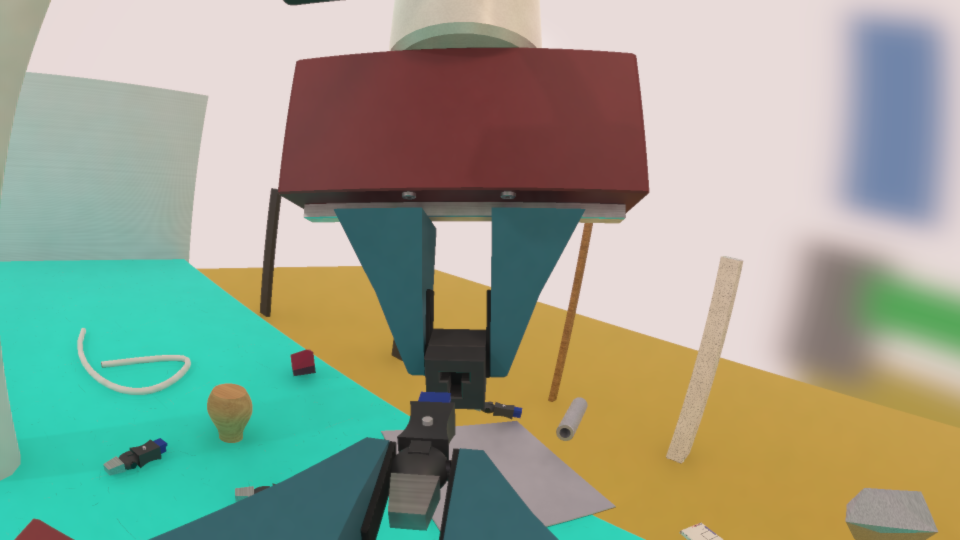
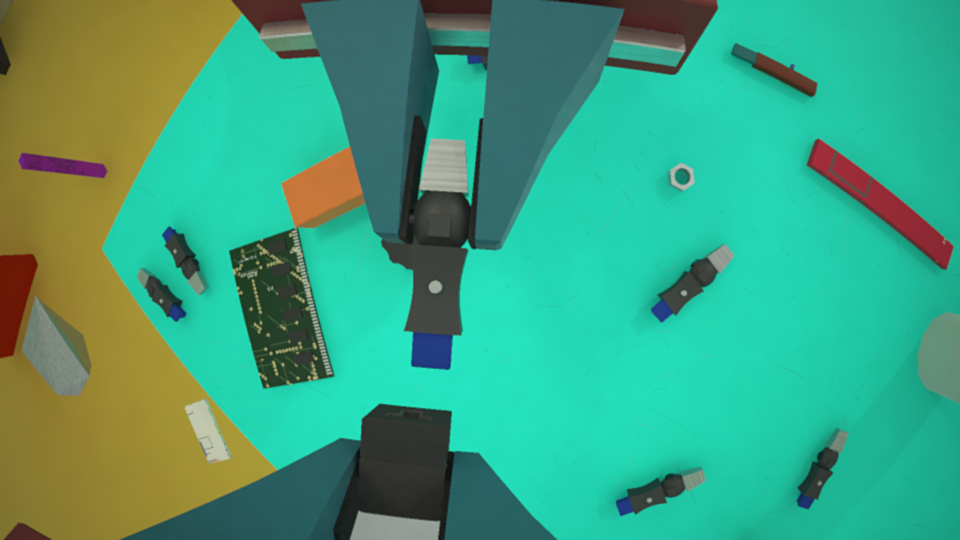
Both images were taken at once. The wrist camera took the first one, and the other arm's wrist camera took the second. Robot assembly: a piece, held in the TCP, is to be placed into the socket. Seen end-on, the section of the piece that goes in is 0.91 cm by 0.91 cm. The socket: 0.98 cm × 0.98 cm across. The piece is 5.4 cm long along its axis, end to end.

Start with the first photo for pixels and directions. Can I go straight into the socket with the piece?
No. Tilt the piece's tail end 6.0 degrees further from the camera, pivoting on its tip. Shift the piece 4.6 mm to the right. Then guide it straight in.
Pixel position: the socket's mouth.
(454, 385)
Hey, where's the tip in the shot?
(436, 404)
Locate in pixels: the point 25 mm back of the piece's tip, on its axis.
(425, 449)
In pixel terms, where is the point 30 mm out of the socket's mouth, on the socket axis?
(445, 441)
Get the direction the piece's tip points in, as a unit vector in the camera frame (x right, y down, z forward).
[0.04, -0.22, 0.98]
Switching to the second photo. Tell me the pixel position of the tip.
(432, 364)
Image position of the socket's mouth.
(410, 413)
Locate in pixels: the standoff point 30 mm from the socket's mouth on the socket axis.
(419, 291)
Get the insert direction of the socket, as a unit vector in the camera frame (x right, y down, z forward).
[-0.08, 0.99, -0.11]
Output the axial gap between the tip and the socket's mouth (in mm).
12.7
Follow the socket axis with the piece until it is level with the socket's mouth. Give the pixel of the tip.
(428, 416)
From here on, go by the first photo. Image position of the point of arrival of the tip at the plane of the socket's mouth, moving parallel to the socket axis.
(441, 383)
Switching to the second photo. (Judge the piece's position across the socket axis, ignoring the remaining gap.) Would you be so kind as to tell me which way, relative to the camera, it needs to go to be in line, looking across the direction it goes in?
Away from the camera
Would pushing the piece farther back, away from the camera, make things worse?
No
